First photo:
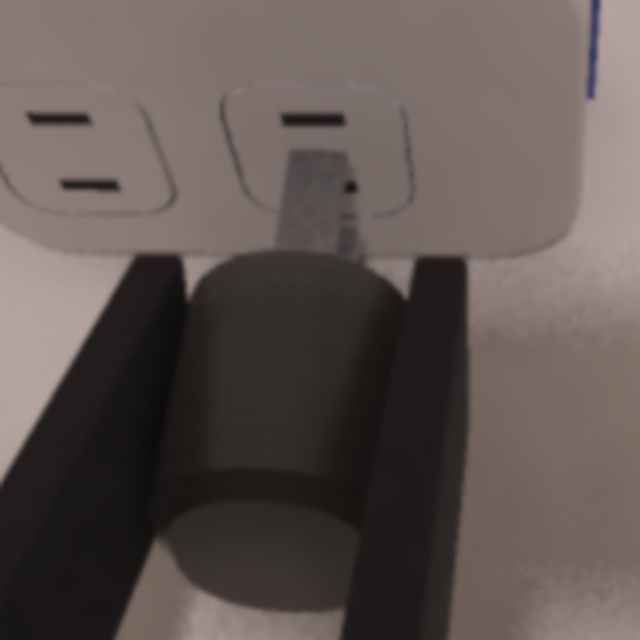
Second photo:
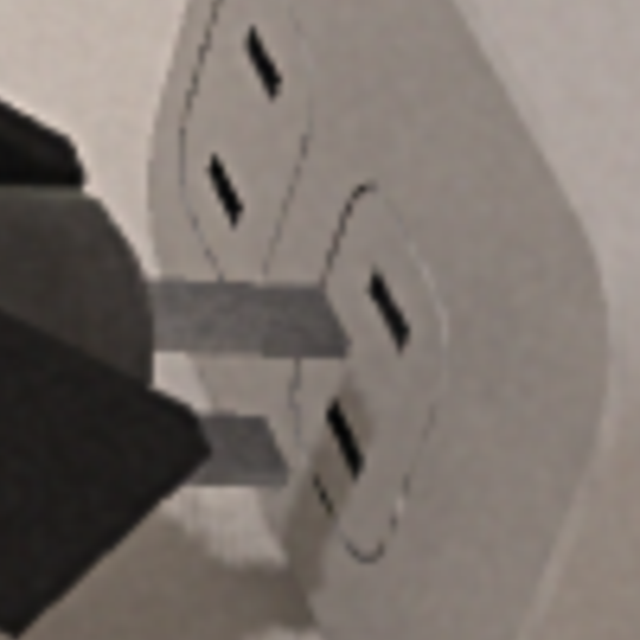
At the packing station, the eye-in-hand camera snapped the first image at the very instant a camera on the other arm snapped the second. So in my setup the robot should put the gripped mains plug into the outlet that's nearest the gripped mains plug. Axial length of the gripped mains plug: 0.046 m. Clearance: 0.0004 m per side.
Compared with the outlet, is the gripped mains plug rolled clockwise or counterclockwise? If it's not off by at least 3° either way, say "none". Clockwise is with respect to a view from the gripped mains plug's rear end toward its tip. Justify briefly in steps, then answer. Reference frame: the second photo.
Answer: Across its tip, its midline runs from (273, 459) to (340, 315)
Matched to the outlet, that would run from (273, 459) to (340, 315)
So it's rolled about 0°
=> none
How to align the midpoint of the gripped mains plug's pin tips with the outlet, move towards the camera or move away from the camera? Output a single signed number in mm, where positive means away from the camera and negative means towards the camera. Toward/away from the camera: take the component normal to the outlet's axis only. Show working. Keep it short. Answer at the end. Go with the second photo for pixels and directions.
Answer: The second photo: tip at (306, 388), outlet at (366, 375)
The first photo: tip at (326, 191), outlet at (320, 154)
Let g be the gap along the axis, d the offset away from the second photo's camera, and s the offset downward in the second photo
s ≈ 0.7 mm
In the second photo it looks 4.3 mm out along the axis: 0.91 g + 0.41 d = 4.3
In the first photo it looks 1.1 mm across the axis (right is positive): -0.58 d + 0.82 s = 1.1
Solving: g = 5.1 mm, d = -0.9 mm
=> 0.9
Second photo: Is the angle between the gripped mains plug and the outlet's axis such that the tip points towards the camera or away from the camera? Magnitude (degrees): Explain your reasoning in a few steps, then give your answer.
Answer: If it were straight, the gripped mains plug would be seen about 67° from end-on
It's seen about 63° from end-on
Its rear end leans 67 - 63 = 4° towards the camera, so its tip points away from the camera
=> Away, 4°
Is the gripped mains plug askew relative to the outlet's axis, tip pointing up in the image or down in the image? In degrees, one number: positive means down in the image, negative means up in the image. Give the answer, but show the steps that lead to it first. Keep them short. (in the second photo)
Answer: Tip at (306, 388)
10 mm back along its center line: (182, 383)
If it were straight, that would be at (178, 395)
The difference has a component of 11.5 px up in the image
At about 13.82 px/mm, that's 11.5 / 13.82 = 0.8 mm
Its rear end leans asin(0.8 / 10) = 5° that way, so its tip points down in the image
=> 5
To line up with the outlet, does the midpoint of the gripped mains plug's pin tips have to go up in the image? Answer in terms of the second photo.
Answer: Yes
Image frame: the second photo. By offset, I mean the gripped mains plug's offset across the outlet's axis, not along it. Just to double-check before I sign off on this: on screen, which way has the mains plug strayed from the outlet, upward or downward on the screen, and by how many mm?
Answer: Downward, 0.7 mm
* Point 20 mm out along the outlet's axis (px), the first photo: (304, 304)
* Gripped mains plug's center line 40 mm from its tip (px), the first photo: (282, 502)
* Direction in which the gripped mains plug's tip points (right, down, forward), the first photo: [0.06, -0.82, 0.57]
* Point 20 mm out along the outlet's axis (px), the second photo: (110, 388)
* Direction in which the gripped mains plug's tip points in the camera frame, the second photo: [0.95, 0.02, 0.31]
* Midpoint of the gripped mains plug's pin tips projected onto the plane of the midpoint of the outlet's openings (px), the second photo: (371, 384)
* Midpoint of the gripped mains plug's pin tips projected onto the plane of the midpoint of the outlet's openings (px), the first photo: (330, 154)
